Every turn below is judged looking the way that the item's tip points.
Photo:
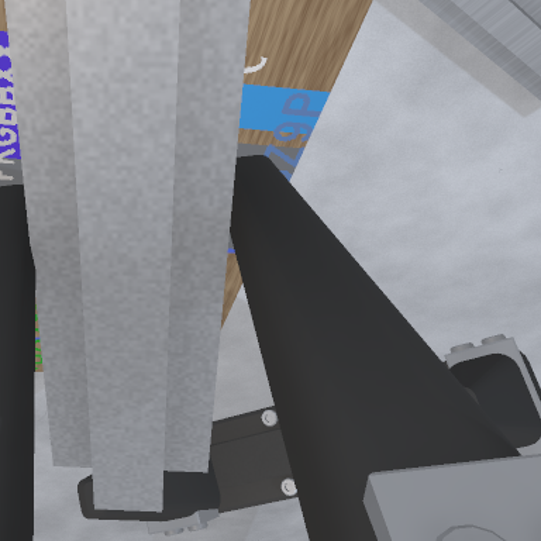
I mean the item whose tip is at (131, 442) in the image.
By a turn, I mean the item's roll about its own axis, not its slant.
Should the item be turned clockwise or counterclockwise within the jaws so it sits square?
Counterclockwise
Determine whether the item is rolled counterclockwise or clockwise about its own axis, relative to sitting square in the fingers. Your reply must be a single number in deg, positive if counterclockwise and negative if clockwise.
-6
